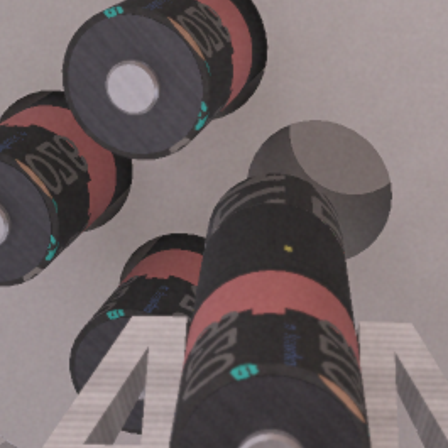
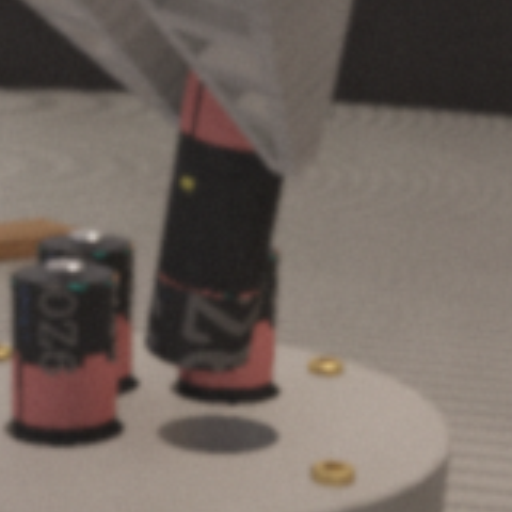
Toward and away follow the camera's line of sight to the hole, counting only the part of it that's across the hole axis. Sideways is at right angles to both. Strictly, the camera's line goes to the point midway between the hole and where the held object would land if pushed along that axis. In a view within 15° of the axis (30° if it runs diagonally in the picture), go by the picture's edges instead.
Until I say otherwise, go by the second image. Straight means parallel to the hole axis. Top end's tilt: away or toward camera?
toward
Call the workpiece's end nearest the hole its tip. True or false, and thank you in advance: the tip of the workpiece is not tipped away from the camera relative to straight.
False
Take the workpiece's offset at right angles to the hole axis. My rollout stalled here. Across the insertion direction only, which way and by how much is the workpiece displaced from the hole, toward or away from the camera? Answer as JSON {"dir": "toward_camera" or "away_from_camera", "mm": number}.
{"dir": "away_from_camera", "mm": 1}
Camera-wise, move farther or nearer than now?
Nearer
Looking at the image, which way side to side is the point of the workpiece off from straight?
Left
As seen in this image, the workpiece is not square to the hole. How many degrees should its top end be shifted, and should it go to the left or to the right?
8 degrees, to the left
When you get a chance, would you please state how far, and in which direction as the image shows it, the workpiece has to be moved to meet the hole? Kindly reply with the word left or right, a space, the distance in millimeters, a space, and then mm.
right 3 mm
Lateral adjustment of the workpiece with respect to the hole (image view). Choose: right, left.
Right
